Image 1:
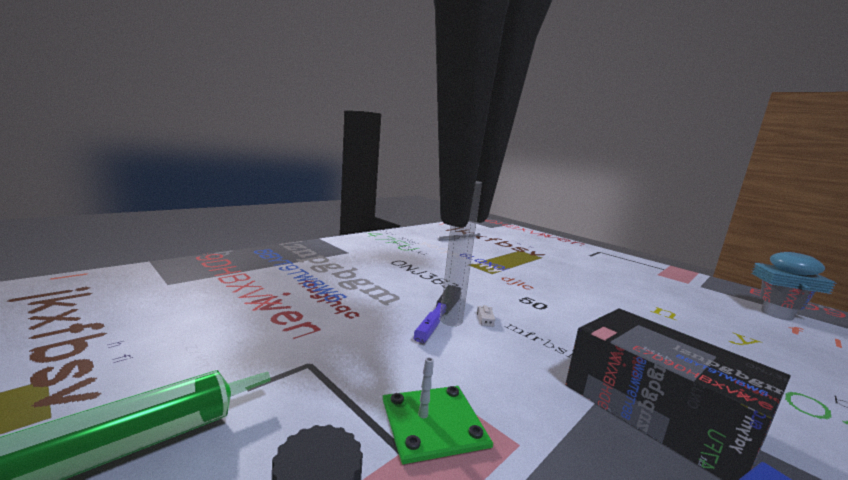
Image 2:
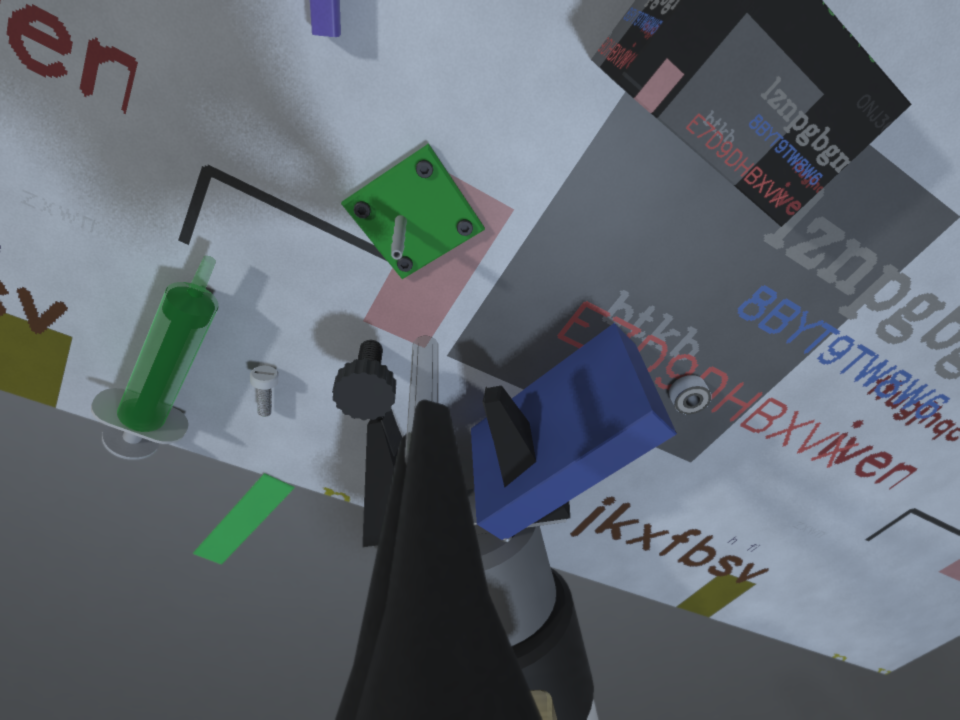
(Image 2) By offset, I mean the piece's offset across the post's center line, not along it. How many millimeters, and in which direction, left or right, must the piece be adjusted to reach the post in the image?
11.2 mm, left
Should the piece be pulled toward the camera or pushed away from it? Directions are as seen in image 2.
pulled
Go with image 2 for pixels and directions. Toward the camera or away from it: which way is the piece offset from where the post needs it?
Away
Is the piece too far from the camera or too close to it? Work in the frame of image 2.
Too far from the camera, by 15.8 mm.
